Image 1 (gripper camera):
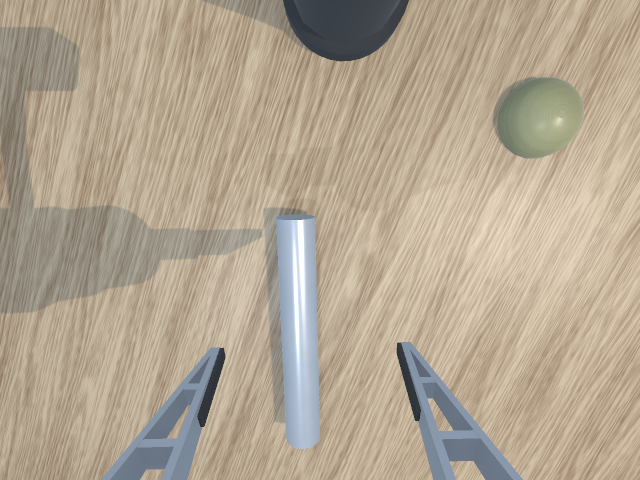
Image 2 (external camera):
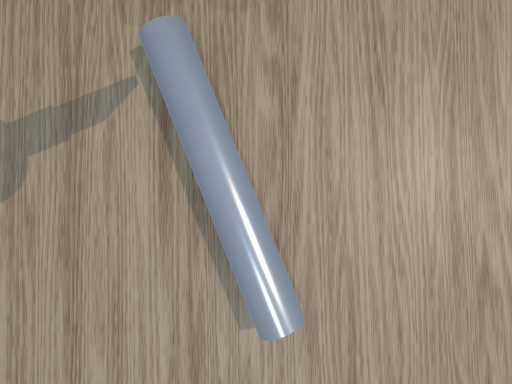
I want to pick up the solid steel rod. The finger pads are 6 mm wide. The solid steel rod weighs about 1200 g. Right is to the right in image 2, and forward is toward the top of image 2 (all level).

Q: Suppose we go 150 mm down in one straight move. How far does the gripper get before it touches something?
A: About 142 mm
